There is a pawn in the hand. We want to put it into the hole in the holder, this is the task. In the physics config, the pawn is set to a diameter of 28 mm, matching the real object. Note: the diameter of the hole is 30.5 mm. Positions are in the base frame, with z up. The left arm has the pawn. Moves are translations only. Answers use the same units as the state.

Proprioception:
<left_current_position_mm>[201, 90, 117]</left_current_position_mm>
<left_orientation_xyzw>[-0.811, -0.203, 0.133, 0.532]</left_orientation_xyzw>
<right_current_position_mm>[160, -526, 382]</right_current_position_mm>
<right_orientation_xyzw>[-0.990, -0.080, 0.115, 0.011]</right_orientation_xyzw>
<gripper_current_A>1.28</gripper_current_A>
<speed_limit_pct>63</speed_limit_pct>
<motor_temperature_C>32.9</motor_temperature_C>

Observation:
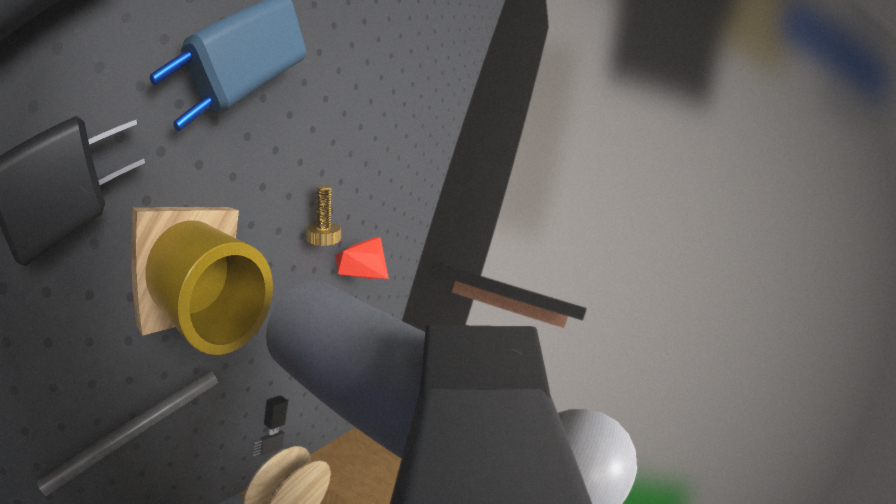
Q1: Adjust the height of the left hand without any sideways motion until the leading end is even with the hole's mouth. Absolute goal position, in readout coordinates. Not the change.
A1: [201, 90, 90]
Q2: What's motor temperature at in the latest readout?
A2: 32.9 C
